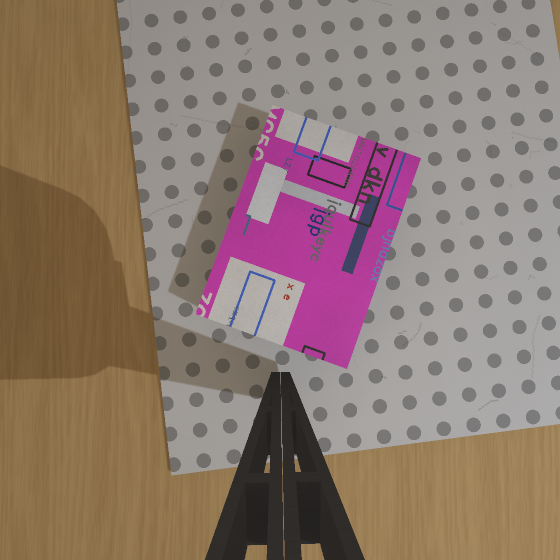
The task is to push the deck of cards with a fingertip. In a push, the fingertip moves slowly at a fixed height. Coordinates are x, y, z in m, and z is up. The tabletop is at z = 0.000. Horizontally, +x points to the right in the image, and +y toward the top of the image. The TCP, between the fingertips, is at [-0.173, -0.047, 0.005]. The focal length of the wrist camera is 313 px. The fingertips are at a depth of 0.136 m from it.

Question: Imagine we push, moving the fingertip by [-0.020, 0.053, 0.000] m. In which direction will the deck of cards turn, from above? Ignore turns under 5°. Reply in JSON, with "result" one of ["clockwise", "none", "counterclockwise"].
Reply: {"result": "clockwise"}

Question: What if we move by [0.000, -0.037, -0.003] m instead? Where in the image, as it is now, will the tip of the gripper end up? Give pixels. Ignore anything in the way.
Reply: [280, 471]

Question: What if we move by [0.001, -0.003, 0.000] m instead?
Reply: [282, 395]

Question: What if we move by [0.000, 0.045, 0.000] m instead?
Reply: [280, 284]
